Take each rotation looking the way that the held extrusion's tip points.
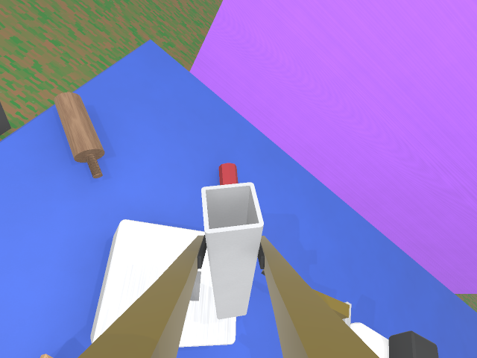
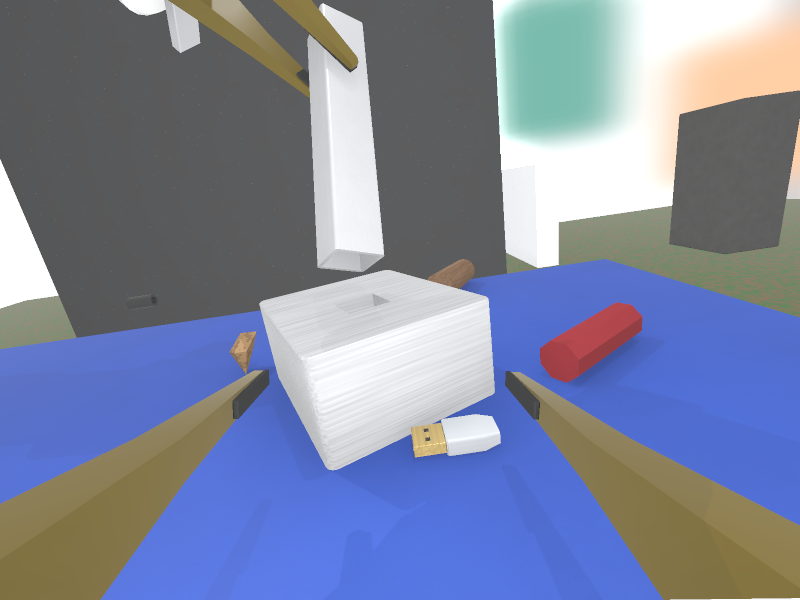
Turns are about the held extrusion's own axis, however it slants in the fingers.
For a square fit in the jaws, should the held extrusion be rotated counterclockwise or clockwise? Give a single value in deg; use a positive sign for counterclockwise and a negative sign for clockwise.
-8
